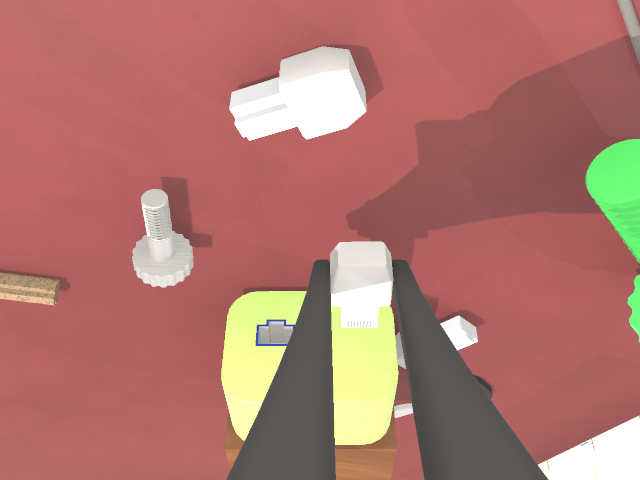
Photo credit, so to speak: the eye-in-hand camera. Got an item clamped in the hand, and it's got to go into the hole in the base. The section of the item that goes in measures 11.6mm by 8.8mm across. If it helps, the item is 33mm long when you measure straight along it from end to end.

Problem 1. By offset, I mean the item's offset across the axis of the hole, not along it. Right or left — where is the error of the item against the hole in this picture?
Right
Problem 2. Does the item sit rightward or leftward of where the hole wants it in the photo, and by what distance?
Rightward, 28.0 mm
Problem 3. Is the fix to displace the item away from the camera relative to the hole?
Yes
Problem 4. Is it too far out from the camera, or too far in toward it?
Too far in toward the camera, 5.3 mm.
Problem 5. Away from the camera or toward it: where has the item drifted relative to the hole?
Toward it
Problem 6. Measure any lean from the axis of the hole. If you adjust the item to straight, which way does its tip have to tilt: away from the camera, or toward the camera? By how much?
Away from the camera, 3 degrees
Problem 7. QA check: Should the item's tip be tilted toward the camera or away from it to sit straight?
The tip should be tilted 3° away from the camera.
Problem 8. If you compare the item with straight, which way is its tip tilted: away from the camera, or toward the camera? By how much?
Toward the camera, 3 degrees
